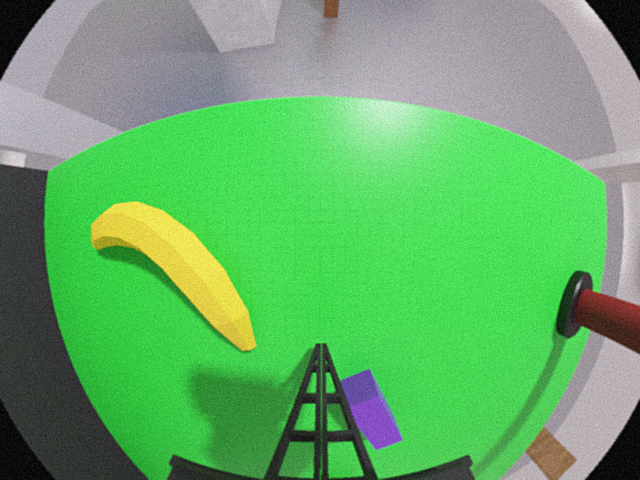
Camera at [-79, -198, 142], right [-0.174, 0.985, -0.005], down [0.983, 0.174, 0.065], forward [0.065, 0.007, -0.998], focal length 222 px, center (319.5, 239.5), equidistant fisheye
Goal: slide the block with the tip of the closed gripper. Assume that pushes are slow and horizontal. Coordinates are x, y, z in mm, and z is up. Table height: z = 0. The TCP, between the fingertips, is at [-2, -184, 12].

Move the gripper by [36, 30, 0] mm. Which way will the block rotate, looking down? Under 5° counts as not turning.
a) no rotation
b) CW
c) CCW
a

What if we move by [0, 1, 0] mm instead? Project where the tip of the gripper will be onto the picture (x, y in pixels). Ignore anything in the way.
[323, 346]

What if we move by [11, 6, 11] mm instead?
[327, 369]
